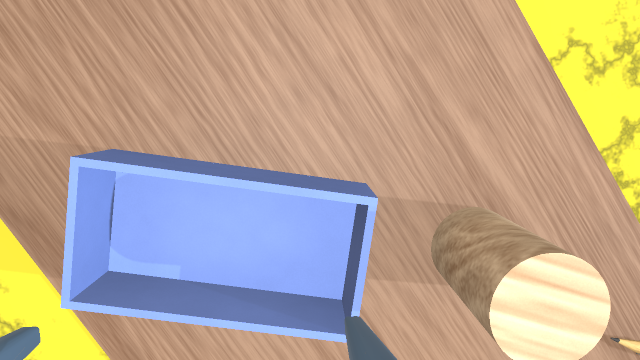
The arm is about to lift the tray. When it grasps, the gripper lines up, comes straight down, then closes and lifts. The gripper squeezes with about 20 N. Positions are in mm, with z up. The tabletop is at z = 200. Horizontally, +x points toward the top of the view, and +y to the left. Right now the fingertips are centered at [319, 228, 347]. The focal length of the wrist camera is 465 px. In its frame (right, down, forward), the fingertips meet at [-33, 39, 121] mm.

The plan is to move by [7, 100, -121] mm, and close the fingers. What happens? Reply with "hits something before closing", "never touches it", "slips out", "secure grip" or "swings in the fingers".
secure grip

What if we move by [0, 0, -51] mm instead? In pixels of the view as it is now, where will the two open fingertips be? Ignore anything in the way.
[119, 269] and [334, 262]
